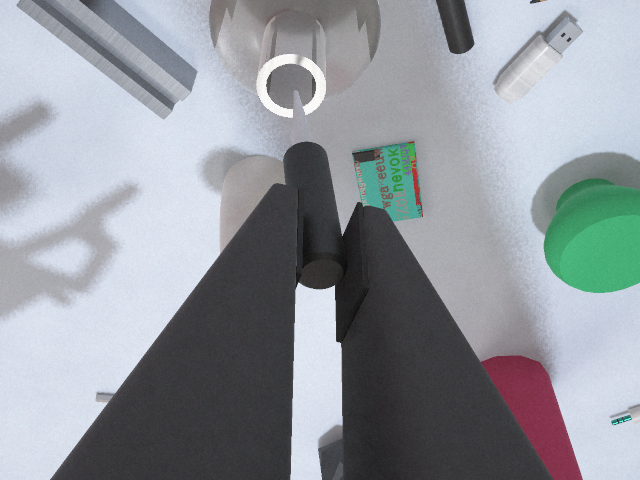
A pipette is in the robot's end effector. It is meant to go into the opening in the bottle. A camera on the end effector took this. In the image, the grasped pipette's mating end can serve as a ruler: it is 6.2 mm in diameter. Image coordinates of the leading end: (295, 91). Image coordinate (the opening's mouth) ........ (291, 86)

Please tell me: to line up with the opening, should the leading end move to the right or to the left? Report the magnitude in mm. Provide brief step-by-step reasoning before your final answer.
Leading end at (295, 91), opening at (291, 86)
Gap along the axis ≈ 7.0 mm
Pushed straight in, it lands at (296, 79)
Its miss has a component of 4.9 px to the right
Scale that way ≈ 3.6 px/mm
Offset = 4.9 / 3.6 = 1.4 mm
=> Left, 1.4 mm
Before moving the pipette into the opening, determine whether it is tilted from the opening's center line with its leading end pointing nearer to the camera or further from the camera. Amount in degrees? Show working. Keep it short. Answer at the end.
If it were straight, the pipette would be seen about 28° from end-on
It's seen about 31° from end-on
Its tail end leans 31 - 28 = 3° further from the camera, so its leading end points nearer to the camera
=> Nearer, 3 degrees
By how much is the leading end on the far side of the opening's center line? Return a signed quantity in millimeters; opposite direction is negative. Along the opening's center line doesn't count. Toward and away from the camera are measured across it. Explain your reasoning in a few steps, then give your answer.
Leading end at (295, 91), opening at (291, 86)
Gap along the axis ≈ 7.0 mm
Pushed straight in, it lands at (296, 79)
Its miss has a component of 7.7 px nearer to the camera
Scale that way ≈ 3.27 px/mm
Offset = 7.7 / 3.27 = 2.4 mm
=> -2.4
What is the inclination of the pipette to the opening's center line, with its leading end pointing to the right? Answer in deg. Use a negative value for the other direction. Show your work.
Leading end at (295, 91)
50 mm back along its center line: (313, 215)
If it were straight, that would be at (289, 207)
The difference has a component of 24.9 px to the right
At about 4.71 px/mm, that's 24.9 / 4.71 = 5.3 mm
Its tail end leans asin(5.3 / 50) = 6° that way, so its leading end points to the left
=> -6
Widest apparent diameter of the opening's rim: 50 px
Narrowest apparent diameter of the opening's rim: 45 px
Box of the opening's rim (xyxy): [266, 63, 316, 108]
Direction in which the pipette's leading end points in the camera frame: [-0.10, -0.69, 0.71]
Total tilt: 7 degrees
